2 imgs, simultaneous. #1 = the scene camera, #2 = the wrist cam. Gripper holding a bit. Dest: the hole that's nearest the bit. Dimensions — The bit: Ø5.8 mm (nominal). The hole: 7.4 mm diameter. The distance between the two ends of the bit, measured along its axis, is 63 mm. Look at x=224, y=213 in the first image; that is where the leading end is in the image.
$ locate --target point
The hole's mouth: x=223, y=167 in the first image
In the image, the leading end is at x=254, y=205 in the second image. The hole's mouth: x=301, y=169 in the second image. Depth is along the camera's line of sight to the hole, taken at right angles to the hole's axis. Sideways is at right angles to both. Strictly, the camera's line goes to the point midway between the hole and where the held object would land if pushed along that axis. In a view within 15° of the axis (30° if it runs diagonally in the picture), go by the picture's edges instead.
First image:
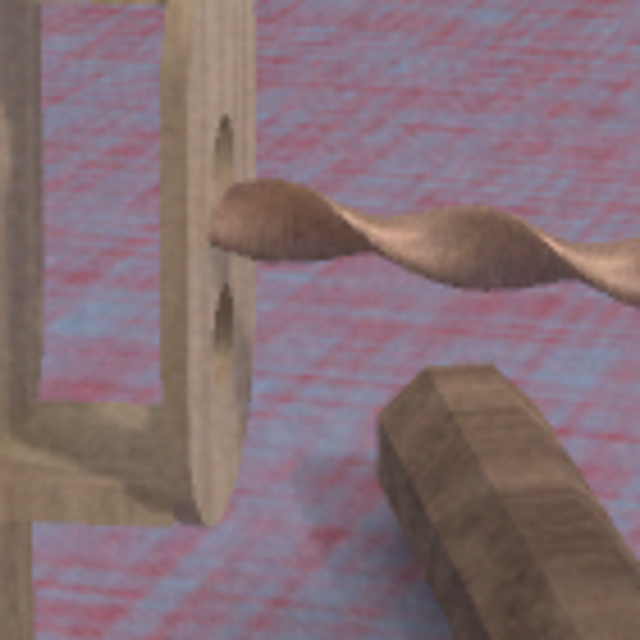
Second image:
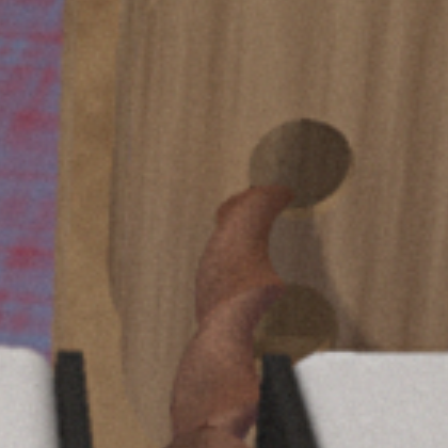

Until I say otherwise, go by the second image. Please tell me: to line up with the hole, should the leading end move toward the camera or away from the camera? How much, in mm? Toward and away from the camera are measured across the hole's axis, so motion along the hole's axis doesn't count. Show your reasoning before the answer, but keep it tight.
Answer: The second image: leading end at x=254, y=205, hole at x=301, y=169
The first image: leading end at x=224, y=213, hole at x=223, y=167
Let g be the gap along the axis, d the offset away from the second image's camera, and s the offset to the right in the second image
s ≈ -3.8 mm
In the second image it looks 1.1 mm out along the axis: 0.4 g + 0.92 d + 0.03 s = 1.1
In the first image it looks 0.2 mm out along the axis: 0.98 g + 0.12 d + 0.15 s = 0.2
Solving: g = 0.7 mm, d = 1.0 mm
Final answer: Toward, 1.0 mm
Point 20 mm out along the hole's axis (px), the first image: x=507, y=178
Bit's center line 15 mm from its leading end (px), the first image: x=429, y=241
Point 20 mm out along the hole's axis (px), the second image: x=351, y=292
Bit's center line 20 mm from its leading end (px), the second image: x=231, y=341
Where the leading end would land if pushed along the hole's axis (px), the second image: x=253, y=201
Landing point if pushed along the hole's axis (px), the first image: x=214, y=213
